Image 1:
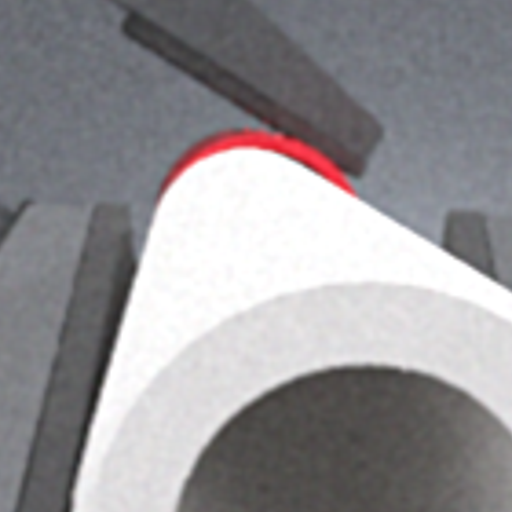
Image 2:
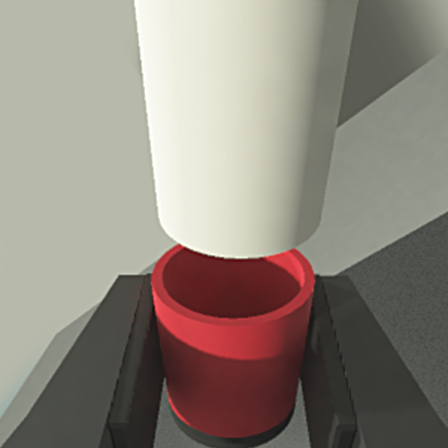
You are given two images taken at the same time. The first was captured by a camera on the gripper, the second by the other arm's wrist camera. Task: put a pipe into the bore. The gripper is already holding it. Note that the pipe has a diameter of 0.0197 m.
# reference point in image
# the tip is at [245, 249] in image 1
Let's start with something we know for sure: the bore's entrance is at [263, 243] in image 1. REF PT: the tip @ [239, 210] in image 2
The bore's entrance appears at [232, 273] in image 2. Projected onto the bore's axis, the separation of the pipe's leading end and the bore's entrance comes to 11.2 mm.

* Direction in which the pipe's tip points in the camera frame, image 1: [-0.06, -0.28, 0.96]
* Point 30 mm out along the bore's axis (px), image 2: [234, 19]
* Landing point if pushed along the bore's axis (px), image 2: [238, 285]
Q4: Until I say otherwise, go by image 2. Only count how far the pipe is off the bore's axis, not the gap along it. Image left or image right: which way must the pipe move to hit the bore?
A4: Image left
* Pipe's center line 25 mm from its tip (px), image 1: [260, 286]
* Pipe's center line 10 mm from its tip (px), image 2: [242, 125]
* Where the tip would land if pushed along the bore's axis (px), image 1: [236, 235]
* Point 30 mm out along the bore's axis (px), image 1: [298, 288]
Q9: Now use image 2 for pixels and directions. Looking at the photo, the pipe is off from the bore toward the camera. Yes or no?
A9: Yes
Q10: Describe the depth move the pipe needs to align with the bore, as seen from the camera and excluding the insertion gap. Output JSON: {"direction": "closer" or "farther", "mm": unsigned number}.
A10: {"direction": "farther", "mm": 3.0}
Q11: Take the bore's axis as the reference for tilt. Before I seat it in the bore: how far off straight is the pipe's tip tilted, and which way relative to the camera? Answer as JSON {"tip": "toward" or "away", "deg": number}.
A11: {"tip": "away", "deg": 2.6}
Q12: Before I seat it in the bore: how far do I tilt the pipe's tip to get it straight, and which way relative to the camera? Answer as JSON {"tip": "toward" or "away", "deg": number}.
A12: {"tip": "toward", "deg": 2.6}
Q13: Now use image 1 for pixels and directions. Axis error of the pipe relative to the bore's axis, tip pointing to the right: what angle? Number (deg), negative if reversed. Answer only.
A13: 2.5
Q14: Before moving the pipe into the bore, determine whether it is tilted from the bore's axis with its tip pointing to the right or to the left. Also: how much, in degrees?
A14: 2.5 degrees right
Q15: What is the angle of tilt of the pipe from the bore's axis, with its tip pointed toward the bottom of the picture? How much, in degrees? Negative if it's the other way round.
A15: 0.9
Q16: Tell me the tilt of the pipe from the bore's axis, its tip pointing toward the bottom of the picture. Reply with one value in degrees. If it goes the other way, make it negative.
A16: 0.9
